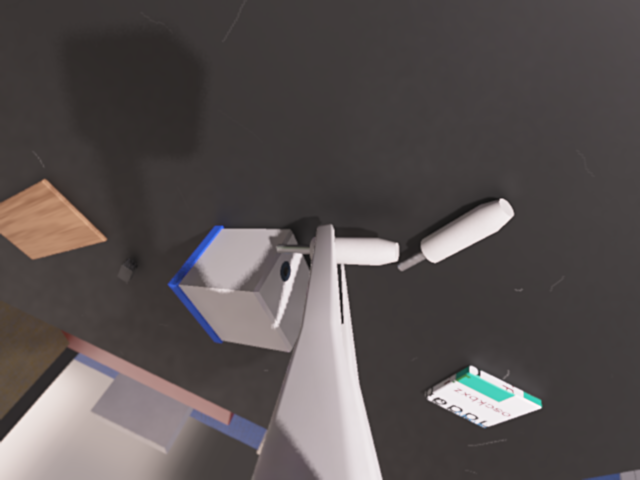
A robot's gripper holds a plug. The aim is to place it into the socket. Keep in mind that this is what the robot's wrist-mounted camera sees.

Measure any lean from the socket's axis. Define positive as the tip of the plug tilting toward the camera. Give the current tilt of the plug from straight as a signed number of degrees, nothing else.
3
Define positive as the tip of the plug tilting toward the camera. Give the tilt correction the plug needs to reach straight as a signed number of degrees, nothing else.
-3
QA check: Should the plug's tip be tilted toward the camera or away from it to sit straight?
The tip should be tilted 3° away from the camera.
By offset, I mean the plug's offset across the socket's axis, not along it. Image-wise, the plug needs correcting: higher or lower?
Lower
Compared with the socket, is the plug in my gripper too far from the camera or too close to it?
It's too close to the camera.
